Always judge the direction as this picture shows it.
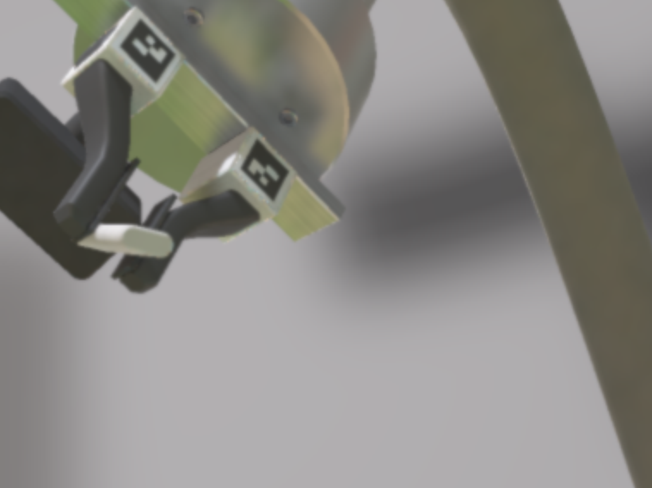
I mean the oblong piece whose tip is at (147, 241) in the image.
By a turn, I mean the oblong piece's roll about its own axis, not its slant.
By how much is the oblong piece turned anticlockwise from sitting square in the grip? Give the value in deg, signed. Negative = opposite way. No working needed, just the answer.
28.6
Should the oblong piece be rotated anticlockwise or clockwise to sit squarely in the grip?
Clockwise
